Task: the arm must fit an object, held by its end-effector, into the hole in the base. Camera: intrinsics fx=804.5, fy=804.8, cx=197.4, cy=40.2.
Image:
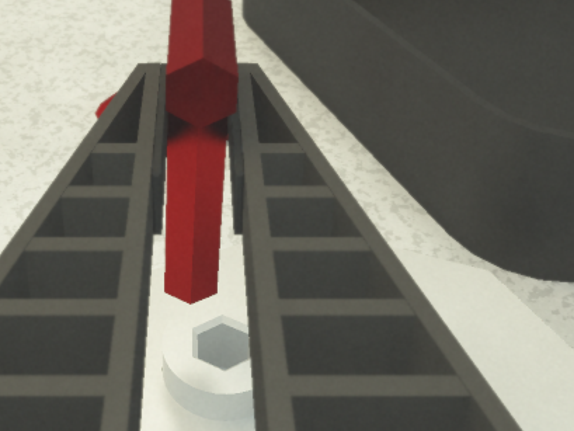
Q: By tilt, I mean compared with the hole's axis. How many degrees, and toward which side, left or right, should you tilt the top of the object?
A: 2 degrees, left
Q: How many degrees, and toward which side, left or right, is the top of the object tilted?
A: 2 degrees, right
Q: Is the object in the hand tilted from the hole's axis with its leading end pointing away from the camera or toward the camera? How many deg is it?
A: away, 1 degree
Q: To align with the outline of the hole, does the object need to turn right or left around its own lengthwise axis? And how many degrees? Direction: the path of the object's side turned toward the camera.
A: right, 1 degree
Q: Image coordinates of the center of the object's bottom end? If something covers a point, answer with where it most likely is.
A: (190, 284)
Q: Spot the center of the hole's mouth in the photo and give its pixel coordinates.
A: (223, 342)
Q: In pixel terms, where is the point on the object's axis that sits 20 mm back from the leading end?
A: (194, 186)
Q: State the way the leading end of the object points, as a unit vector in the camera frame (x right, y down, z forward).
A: [-0.03, 0.88, 0.47]
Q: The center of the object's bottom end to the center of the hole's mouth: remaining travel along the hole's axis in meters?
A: 0.0134 m
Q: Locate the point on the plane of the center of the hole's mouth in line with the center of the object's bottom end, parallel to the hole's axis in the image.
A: (190, 344)
